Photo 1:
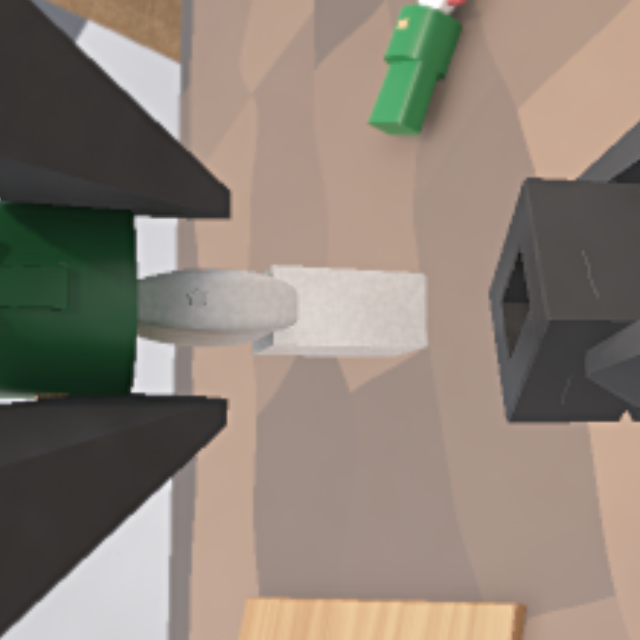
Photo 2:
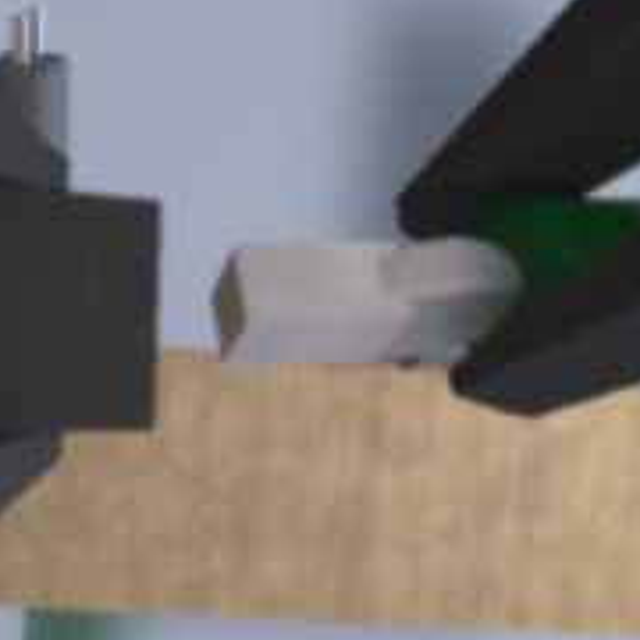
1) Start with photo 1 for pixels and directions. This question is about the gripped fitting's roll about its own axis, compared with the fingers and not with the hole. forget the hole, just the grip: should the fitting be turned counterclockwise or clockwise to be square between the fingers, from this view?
clockwise

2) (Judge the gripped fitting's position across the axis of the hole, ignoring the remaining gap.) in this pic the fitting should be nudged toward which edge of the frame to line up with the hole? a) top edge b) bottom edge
a

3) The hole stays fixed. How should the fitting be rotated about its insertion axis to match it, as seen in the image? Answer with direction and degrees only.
counterclockwise 27 degrees

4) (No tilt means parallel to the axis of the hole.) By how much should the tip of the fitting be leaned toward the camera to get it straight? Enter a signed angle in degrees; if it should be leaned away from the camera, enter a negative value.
10°

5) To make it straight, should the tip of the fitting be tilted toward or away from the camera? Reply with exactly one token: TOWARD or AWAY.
TOWARD

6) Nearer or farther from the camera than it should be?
farther

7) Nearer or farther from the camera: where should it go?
nearer

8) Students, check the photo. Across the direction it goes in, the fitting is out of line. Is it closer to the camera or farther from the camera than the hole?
Farther
